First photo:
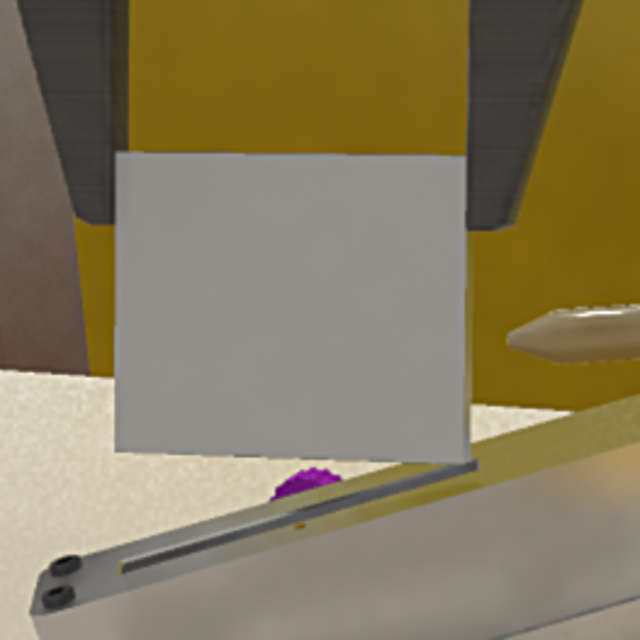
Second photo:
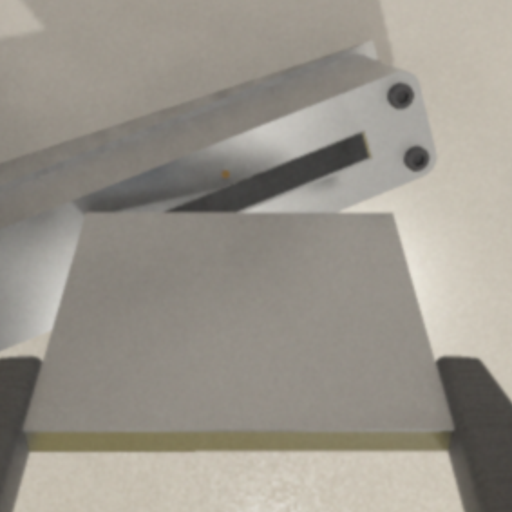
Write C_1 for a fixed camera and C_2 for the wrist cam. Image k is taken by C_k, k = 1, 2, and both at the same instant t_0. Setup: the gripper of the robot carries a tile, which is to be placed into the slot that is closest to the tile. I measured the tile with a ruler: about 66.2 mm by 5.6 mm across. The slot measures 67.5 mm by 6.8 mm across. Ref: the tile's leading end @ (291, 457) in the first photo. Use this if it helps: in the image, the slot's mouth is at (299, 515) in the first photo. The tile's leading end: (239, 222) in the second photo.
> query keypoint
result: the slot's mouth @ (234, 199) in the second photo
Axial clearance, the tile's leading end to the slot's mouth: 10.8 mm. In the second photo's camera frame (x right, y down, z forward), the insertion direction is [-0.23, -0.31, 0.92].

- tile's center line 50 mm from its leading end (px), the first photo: (293, 183)
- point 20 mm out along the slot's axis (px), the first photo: (268, 415)
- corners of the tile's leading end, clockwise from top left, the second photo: (86, 211), (392, 212), (389, 232), (89, 231)
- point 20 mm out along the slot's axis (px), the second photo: (255, 231)
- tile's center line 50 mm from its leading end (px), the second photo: (239, 412)
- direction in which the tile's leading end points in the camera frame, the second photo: [-0.01, -0.57, 0.82]
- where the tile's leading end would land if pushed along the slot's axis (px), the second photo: (229, 205)
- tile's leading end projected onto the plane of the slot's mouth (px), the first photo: (307, 511)
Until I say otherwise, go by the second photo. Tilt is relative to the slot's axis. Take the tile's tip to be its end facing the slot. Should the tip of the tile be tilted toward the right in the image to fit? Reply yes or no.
no
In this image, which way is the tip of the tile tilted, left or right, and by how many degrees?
Right, 12 degrees
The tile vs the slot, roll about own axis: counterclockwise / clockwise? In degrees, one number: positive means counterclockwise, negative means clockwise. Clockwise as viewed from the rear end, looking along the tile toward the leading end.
-17
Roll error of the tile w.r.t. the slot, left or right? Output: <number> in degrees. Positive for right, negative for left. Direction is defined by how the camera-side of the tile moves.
17
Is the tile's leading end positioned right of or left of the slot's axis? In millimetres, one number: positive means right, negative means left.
-1
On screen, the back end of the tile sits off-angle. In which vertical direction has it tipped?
Down
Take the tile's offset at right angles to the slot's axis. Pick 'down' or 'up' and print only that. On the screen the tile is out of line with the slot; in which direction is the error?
down
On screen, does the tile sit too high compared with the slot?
No
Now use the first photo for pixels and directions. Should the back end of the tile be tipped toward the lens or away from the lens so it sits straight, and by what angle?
Toward the lens, 11°
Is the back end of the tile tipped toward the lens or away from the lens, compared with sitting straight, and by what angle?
Away from the lens, 11°
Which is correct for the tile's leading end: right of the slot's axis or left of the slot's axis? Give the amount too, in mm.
right, 2 mm
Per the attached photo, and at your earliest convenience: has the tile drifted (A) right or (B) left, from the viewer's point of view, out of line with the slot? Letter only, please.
A
